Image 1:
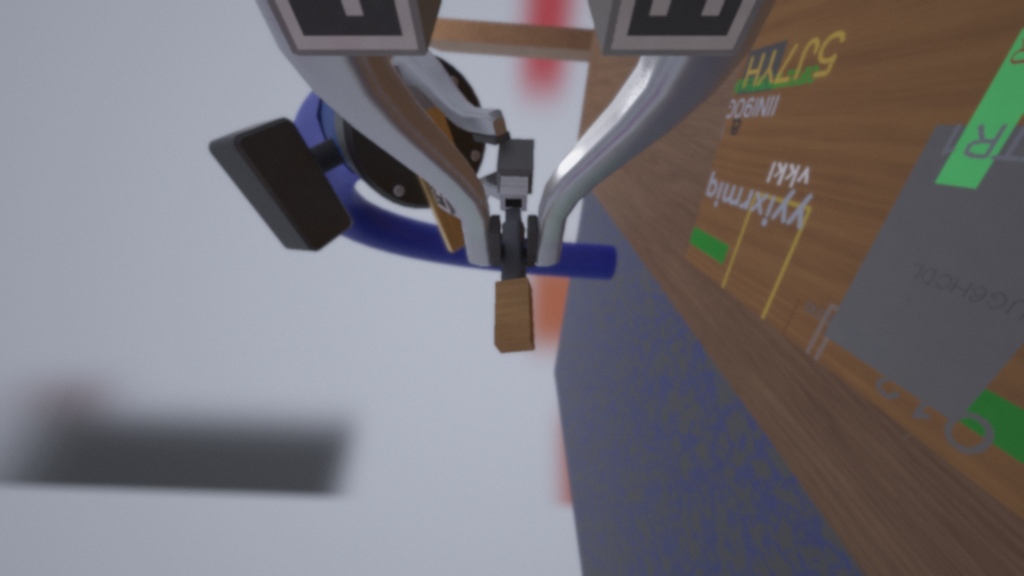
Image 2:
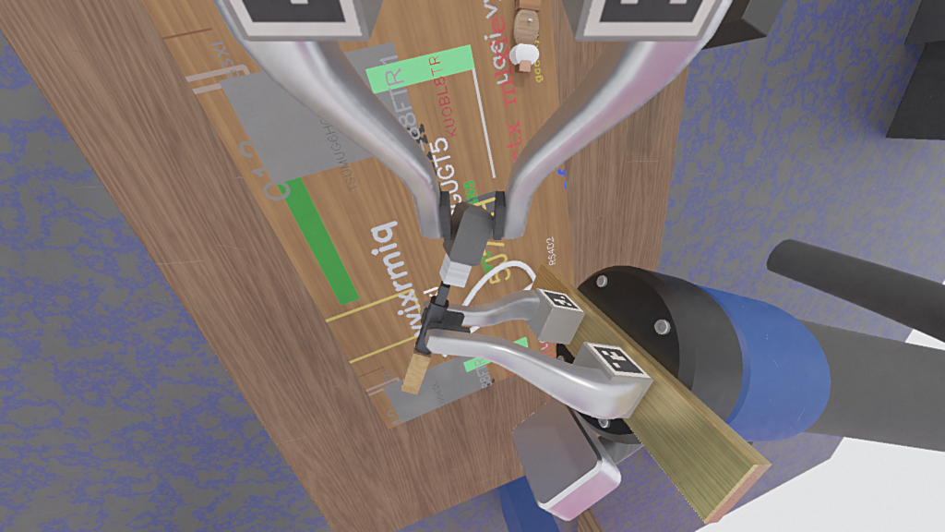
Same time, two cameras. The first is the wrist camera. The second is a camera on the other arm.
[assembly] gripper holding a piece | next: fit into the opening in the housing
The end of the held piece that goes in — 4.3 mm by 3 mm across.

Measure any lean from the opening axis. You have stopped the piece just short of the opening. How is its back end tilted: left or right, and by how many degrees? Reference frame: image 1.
Right, 3°
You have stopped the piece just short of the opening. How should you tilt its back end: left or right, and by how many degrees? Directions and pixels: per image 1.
Left, 3°
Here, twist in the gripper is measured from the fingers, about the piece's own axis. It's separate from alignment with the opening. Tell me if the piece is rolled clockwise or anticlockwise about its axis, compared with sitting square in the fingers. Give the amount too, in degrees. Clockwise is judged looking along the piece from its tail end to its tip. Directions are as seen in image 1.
anticlockwise, 13°
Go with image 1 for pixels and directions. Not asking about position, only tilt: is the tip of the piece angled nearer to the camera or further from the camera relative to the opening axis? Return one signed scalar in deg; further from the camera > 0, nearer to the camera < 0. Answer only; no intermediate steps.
1
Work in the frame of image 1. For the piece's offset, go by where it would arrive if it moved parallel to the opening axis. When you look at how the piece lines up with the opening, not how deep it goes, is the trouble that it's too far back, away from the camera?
Yes
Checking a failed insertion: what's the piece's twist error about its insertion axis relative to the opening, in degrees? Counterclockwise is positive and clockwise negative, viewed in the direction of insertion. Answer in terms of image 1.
13°
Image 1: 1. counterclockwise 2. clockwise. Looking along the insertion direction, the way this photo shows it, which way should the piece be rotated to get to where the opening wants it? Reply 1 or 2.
2
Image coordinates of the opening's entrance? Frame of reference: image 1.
(513, 203)
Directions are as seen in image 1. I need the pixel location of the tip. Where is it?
(513, 211)
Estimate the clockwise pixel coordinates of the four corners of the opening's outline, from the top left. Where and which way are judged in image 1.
(504, 198), (522, 198), (521, 207), (505, 207)
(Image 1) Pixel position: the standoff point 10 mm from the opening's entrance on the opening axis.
(511, 229)
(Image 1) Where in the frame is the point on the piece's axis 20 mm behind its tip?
(513, 268)
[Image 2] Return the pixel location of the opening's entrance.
(451, 280)
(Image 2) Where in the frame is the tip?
(445, 284)
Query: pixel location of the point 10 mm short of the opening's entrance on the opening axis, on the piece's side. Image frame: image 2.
(442, 307)
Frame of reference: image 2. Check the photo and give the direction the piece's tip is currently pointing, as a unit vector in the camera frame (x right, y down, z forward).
[0.33, -0.88, -0.34]
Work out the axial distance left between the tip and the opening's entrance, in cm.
0.19 cm
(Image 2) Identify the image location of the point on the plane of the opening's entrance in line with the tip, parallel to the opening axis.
(447, 279)
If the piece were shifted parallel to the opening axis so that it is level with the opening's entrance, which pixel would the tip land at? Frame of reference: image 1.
(513, 206)
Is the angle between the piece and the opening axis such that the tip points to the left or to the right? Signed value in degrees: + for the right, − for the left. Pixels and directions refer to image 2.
1
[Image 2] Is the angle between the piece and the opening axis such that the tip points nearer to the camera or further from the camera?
nearer
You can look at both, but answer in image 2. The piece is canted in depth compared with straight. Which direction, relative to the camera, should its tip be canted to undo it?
Away from the camera
